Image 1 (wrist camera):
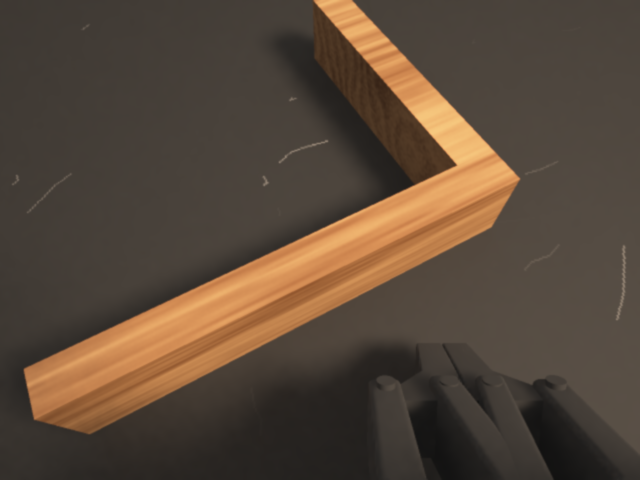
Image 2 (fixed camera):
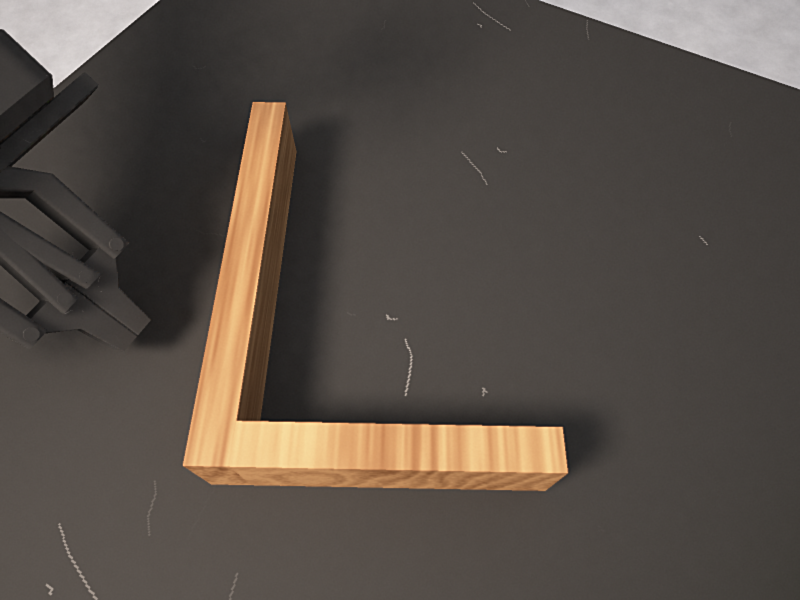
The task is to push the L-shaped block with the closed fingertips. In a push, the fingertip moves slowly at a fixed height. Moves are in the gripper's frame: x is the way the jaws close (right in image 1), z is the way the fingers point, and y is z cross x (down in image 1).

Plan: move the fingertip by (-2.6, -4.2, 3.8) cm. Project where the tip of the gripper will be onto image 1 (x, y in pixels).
(349, 209)

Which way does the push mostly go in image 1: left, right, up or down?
up

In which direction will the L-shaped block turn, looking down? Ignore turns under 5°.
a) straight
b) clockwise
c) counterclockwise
a

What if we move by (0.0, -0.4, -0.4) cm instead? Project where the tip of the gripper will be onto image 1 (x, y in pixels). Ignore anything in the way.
(444, 360)

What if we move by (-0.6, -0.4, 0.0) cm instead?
(420, 356)
